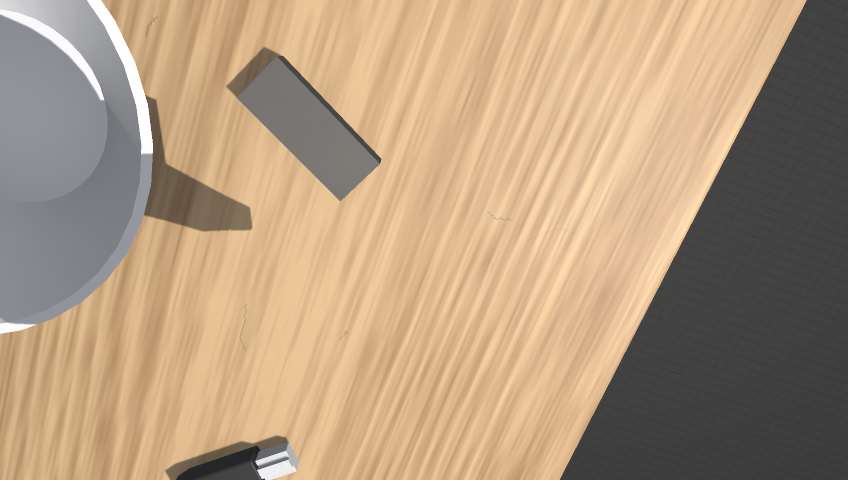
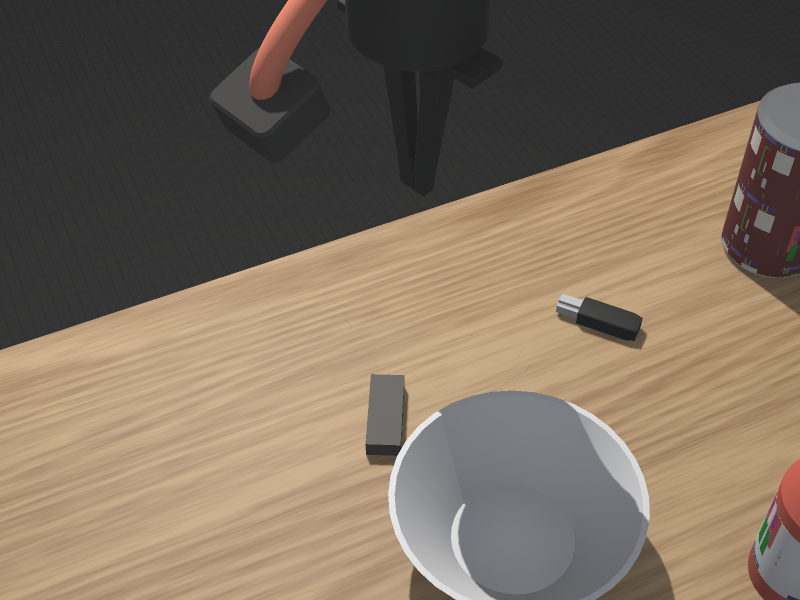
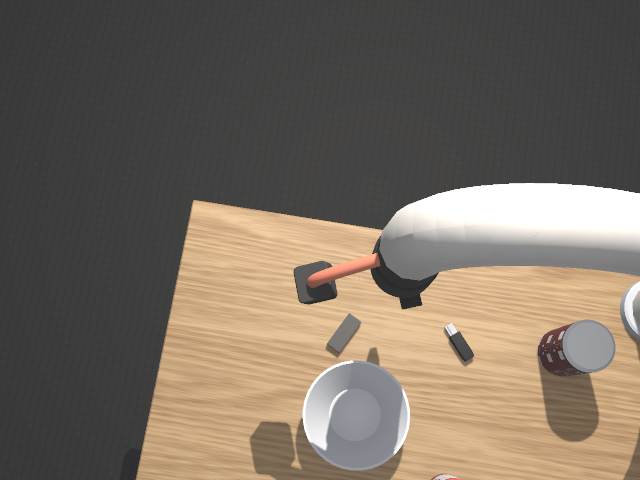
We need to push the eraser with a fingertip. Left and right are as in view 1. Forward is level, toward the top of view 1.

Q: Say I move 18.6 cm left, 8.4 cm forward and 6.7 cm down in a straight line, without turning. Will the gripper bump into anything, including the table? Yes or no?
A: No
